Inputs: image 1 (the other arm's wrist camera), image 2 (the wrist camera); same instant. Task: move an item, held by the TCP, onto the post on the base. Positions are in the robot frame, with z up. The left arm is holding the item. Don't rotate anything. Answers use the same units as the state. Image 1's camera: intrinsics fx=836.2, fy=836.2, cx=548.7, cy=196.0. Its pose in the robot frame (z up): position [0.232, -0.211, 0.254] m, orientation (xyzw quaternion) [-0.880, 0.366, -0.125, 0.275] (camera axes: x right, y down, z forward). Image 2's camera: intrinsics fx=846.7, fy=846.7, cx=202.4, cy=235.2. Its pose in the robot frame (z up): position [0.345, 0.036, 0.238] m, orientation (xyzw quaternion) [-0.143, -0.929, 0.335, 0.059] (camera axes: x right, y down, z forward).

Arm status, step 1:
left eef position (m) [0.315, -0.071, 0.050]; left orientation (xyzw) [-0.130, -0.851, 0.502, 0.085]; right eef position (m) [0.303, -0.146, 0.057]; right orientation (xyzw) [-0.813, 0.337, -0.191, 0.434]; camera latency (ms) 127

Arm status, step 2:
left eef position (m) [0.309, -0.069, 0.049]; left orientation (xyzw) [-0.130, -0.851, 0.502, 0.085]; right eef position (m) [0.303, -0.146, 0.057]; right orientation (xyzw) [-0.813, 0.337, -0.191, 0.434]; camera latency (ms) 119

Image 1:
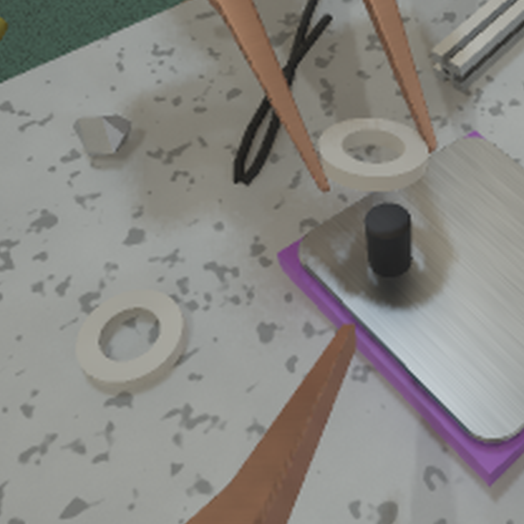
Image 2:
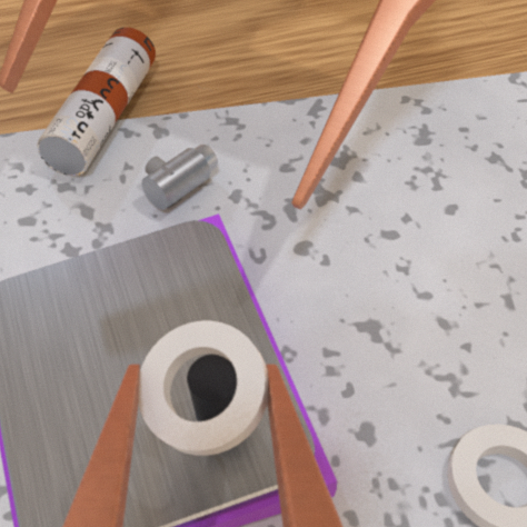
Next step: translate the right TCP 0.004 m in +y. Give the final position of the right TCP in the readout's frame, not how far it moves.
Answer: [0.303, -0.142, 0.057]

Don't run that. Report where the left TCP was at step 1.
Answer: [0.315, -0.071, 0.050]

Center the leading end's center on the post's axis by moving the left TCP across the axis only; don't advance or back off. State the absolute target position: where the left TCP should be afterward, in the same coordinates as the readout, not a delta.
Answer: [0.305, -0.080, 0.049]

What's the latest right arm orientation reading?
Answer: [-0.813, 0.337, -0.191, 0.434]
